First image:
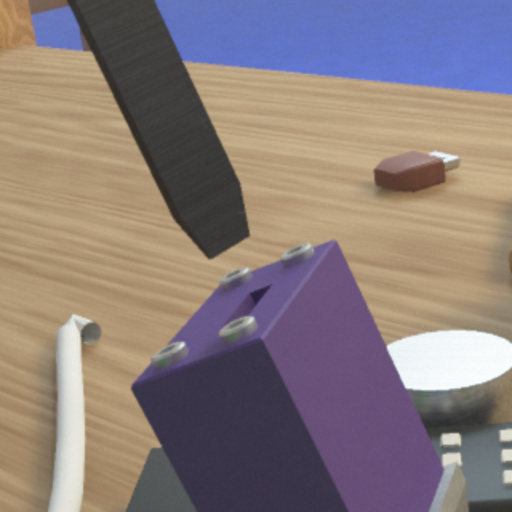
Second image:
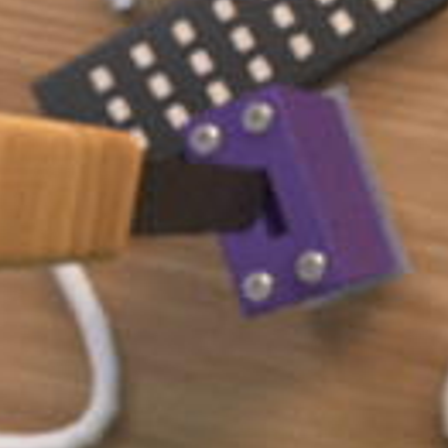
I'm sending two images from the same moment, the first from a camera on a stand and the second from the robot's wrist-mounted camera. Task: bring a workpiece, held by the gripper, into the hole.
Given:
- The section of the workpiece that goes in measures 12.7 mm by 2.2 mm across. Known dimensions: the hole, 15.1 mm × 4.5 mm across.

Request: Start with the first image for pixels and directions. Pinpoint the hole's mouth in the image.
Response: [247, 305]
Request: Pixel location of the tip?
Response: [229, 247]
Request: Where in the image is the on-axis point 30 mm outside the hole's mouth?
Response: [161, 132]
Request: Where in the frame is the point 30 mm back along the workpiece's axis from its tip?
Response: [143, 68]
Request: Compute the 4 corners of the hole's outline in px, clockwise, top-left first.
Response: [249, 292], [273, 283], [245, 318], [221, 327]
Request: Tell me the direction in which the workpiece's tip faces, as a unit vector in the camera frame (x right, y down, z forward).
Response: [0.41, 0.87, 0.28]
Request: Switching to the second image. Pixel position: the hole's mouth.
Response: [268, 202]
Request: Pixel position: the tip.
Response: [259, 200]
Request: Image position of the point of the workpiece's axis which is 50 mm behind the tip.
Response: [156, 197]
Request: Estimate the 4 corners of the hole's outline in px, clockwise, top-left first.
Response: [246, 172], [265, 165], [290, 233], [270, 240]
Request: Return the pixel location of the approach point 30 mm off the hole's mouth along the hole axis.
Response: [215, 206]
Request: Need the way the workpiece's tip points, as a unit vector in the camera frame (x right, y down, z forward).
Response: [0.35, 0.02, 0.94]
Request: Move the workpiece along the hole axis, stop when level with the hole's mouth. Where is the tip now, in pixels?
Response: [275, 199]
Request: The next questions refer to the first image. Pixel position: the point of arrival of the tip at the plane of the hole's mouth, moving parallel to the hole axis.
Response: [256, 301]
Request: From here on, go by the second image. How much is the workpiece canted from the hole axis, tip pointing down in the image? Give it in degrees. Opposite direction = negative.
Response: 1.7
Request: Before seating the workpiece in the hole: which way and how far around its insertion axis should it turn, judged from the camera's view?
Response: counterclockwise 31.2°
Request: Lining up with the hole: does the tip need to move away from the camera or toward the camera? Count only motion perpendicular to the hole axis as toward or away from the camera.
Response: Away
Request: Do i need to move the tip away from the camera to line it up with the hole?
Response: Yes
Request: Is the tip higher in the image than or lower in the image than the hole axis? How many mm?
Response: Higher, 0.5 mm
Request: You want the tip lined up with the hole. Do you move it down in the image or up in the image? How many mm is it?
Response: Down, 0.5 mm
